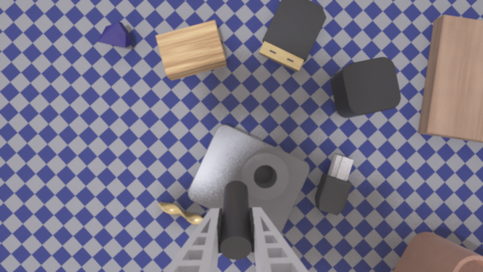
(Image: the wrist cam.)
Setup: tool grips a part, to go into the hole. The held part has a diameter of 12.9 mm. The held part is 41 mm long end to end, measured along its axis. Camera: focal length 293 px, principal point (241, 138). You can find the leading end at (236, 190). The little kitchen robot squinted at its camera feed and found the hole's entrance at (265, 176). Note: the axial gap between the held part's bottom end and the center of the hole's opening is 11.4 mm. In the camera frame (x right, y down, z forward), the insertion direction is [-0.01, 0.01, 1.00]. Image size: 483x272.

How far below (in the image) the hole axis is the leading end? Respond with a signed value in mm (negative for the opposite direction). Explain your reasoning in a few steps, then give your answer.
Leading end at (236, 190), hole at (265, 176)
Gap along the axis ≈ 11.4 mm
Pushed straight in, it lands at (236, 187)
Its miss has a component of 10.6 px toward the bottom of the picture
Scale that way ≈ 1.73 px/mm
Offset = 10.6 / 1.73 = 6.1 mm
Final answer: 6.1
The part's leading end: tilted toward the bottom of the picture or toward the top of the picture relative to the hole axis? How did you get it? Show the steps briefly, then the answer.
Leading end at (236, 190)
30 mm back along its center line: (236, 229)
If it were straight, that would be at (235, 202)
The difference has a component of 28.9 px toward the bottom of the picture
At about 2.28 px/mm, that's 28.9 / 2.28 = 12.7 mm
Its back end leans asin(12.7 / 30) = 25° that way, so its leading end points toward the top of the picture
Final answer: up
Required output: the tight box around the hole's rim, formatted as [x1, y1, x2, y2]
[253, 165, 277, 188]
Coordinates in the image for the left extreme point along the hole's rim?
(253, 176)
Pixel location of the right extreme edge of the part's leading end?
(248, 190)
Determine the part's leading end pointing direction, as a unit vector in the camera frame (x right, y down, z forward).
[-0.02, -0.41, 0.91]
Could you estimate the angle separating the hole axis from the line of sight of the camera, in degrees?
9°
